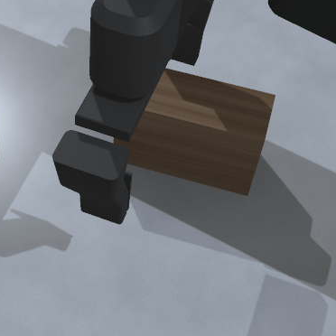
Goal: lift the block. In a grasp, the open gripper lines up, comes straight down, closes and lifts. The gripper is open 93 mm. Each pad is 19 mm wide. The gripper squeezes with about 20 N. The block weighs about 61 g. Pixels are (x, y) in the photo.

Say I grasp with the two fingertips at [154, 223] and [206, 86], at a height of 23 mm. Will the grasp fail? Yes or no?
No
